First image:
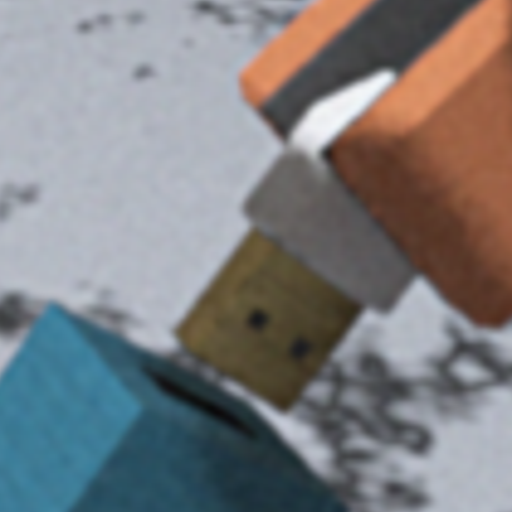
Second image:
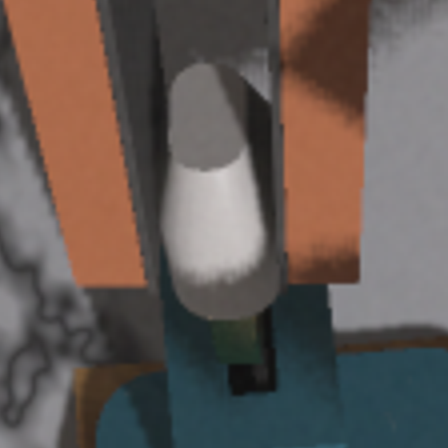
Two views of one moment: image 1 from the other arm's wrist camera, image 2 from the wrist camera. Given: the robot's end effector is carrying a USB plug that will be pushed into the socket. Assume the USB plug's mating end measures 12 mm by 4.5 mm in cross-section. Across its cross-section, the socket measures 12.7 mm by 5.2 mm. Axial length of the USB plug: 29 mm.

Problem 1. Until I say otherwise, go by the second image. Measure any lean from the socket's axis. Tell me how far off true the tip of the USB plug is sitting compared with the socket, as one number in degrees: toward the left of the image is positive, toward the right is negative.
-2.9°
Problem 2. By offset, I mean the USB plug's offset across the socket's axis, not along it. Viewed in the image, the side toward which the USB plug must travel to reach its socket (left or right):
Right
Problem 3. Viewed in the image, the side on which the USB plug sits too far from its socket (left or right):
Left
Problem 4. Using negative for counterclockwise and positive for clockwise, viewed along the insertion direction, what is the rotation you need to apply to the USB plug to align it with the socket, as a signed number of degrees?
-5.9°
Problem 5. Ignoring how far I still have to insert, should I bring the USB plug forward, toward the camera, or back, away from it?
I should bring it forward.
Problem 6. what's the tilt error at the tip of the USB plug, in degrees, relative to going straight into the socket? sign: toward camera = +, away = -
+4.5°
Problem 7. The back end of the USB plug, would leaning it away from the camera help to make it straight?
No
